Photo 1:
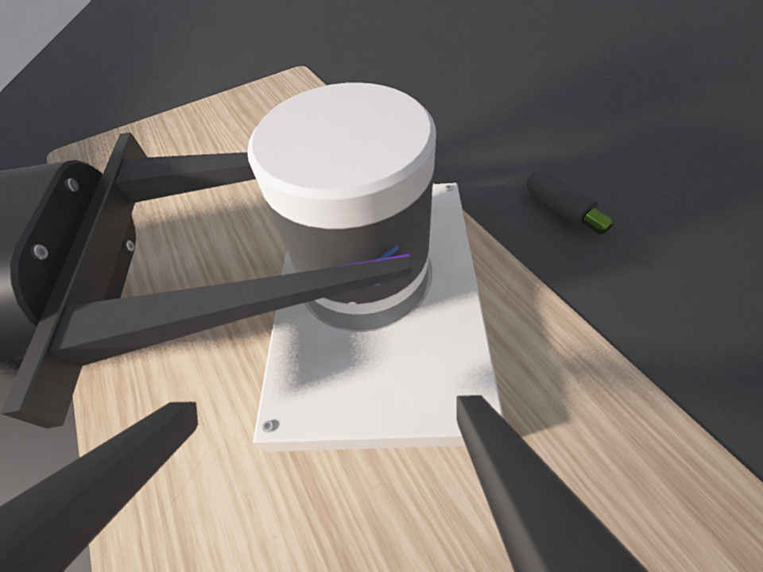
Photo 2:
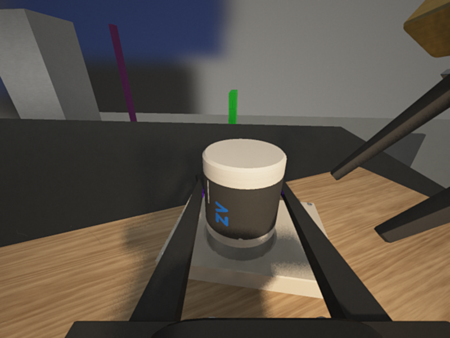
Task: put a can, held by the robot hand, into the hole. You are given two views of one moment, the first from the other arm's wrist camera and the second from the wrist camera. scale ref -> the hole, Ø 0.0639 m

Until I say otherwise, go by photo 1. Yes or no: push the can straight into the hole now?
Yes. It's lined up and straight, so guide it straight in.
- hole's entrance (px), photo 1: (364, 272)
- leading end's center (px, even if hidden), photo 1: (362, 260)
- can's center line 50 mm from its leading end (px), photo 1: (348, 176)
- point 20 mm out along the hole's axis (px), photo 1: (360, 245)
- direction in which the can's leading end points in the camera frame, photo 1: [0.06, 0.56, 0.82]
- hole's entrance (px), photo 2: (239, 229)
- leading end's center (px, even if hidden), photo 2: (240, 221)
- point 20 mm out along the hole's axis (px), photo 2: (240, 212)
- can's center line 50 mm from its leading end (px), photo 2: (242, 173)
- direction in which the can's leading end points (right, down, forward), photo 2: [-0.01, 0.89, 0.46]
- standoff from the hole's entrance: 9.4 mm
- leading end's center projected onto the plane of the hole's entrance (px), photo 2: (239, 229)
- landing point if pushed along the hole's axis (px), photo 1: (364, 271)
